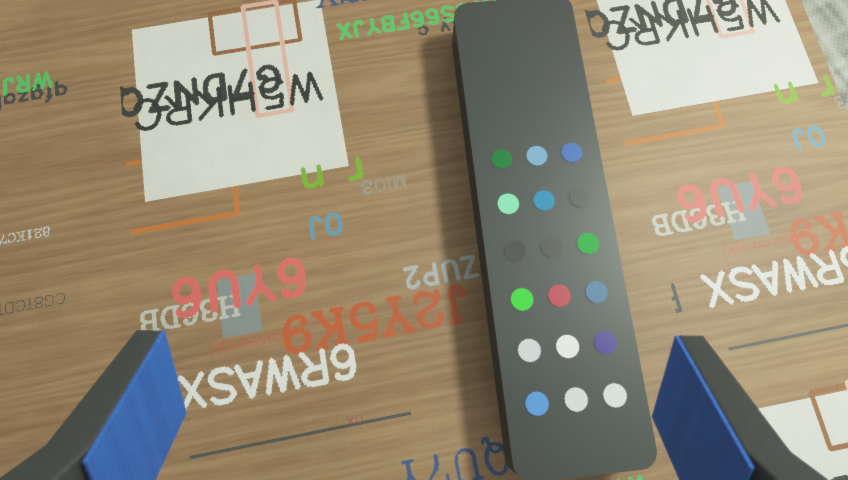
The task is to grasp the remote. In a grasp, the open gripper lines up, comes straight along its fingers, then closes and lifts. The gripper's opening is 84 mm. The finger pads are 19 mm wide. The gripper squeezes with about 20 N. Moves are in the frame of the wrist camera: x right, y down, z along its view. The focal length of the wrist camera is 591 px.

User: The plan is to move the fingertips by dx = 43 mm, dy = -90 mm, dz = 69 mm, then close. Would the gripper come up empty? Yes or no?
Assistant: Yes
